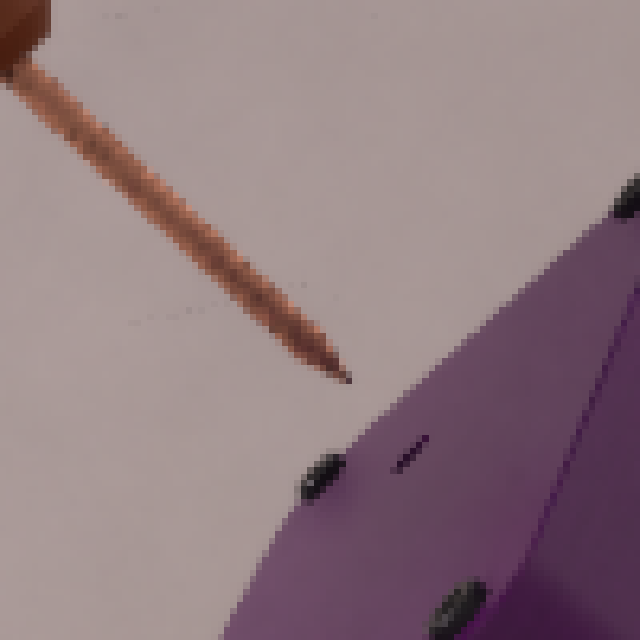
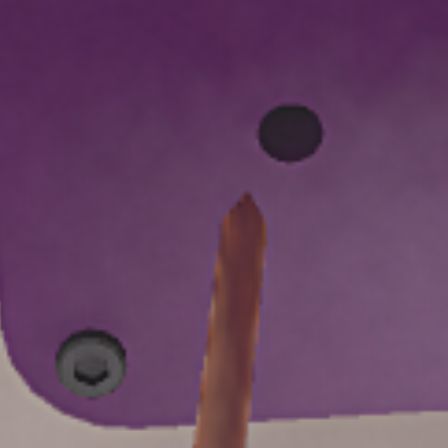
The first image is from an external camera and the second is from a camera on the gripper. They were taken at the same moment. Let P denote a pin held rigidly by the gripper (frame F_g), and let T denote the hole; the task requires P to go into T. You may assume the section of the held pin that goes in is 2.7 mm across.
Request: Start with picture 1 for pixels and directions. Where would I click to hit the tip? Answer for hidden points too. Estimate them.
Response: (350, 383)
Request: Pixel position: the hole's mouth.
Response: (410, 454)
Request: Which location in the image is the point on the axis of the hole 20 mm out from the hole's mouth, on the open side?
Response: (216, 278)
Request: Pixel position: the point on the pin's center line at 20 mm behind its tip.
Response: (158, 203)
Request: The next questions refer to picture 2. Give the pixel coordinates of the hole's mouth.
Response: (290, 133)
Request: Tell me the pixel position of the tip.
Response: (247, 195)
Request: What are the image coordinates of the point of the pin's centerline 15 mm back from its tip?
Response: (233, 327)
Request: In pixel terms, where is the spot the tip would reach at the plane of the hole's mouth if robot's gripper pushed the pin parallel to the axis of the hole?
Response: (245, 145)
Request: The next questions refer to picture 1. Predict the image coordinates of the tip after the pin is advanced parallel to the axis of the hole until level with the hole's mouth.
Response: (414, 441)
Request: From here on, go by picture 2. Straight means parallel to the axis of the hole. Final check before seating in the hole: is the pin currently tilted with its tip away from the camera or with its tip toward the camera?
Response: It is tilted with its tip 2° toward the camera.
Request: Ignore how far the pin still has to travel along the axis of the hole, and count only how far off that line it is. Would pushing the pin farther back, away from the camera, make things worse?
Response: Yes
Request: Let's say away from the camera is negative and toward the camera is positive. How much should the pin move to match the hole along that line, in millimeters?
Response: +0.6 mm
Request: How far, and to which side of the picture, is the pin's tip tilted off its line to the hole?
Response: 4° to the right
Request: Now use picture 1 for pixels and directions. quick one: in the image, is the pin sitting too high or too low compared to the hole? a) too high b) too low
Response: a
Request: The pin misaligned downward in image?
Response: No
